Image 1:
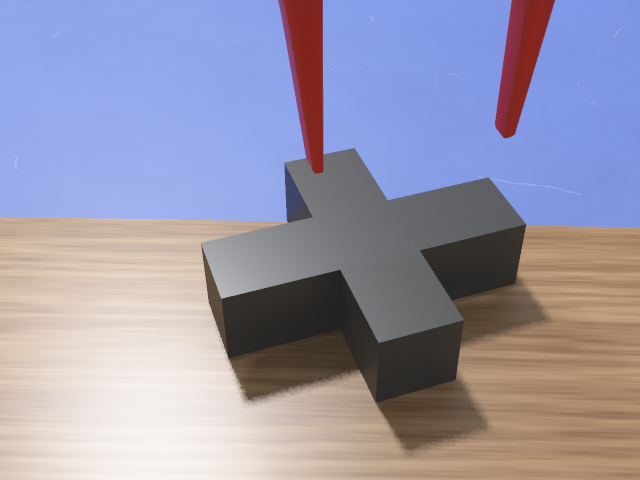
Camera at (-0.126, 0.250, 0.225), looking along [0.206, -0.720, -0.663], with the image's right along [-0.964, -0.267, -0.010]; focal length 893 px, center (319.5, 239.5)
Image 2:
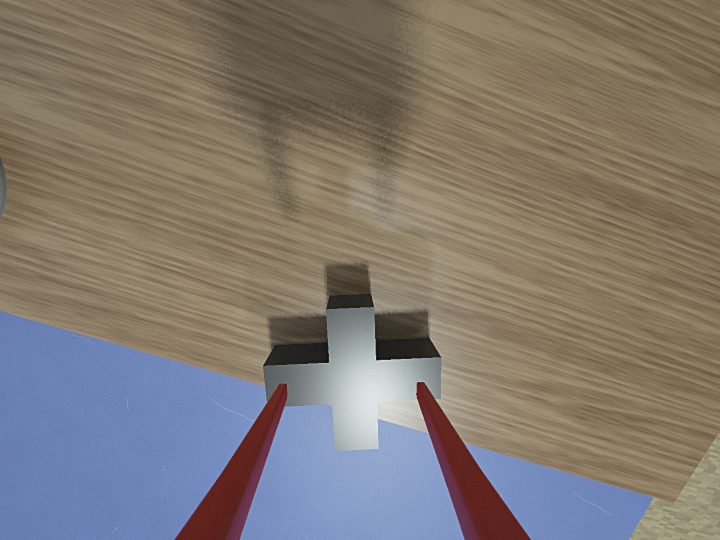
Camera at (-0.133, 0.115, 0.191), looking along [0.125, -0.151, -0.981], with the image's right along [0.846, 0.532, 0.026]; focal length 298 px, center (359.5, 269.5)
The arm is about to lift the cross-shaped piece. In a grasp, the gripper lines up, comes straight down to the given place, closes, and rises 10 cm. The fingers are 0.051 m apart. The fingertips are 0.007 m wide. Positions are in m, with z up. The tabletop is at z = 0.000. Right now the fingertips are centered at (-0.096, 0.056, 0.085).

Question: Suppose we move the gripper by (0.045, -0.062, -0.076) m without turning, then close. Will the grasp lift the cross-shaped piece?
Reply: Yes.

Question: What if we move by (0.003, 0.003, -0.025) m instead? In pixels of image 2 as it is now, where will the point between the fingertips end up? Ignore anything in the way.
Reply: (360, 357)

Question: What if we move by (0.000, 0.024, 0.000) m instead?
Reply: (385, 341)
